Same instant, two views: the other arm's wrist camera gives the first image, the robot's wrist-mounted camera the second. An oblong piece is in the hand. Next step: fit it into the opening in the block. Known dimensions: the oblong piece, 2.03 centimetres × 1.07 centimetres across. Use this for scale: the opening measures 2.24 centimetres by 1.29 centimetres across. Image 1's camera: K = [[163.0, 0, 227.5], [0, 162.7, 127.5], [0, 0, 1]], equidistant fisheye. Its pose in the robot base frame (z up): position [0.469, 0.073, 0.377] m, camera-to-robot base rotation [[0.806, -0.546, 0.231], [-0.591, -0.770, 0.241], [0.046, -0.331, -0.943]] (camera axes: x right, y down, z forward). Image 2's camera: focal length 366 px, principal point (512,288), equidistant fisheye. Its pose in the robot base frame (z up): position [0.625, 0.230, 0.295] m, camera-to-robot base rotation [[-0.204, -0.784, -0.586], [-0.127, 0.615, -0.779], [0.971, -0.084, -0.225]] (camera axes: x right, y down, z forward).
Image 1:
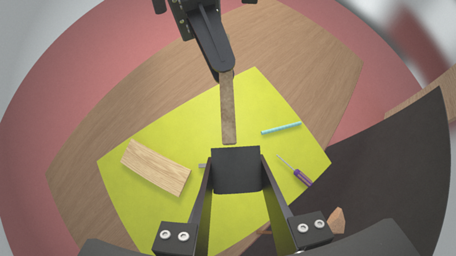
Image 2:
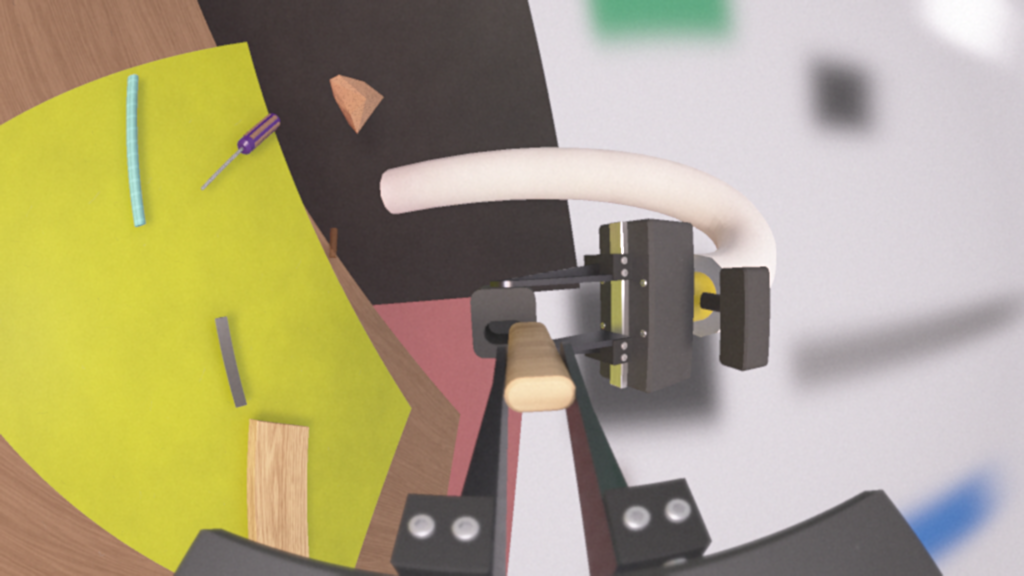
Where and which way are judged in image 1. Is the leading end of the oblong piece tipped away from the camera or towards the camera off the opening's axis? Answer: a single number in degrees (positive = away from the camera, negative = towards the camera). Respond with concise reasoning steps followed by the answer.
Leading end at (229,145)
50 mm back along its center line: (226,82)
If it were straight, that would be at (225,82)
The difference has a component of 0.3 px towards the camera
At about 0.49 px/mm, that's 0.3 / 0.49 = 0.6 mm
Its rear end leans asin(0.6 / 50) = 1° that way, so its leading end points away from the camera
Answer: 1

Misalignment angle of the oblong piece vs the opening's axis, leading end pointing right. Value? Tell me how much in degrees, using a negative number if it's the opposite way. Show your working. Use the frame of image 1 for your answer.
Leading end at (229,145)
50 mm back along its center line: (226,82)
If it were straight, that would be at (225,82)
The difference has a component of 0.3 px right
At about 1.24 px/mm, that's 0.3 / 1.24 = 0.2 mm
Its rear end leans asin(0.2 / 50) = 0° that way
Answer: 0
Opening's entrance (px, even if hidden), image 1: (229,147)
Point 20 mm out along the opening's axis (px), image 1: (227,123)
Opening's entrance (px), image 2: (504,332)
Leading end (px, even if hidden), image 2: (528,331)
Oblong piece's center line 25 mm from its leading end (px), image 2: (530,342)
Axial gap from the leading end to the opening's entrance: 1.7 mm
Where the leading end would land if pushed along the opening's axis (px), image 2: (528,331)
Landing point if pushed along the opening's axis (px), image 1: (229,147)
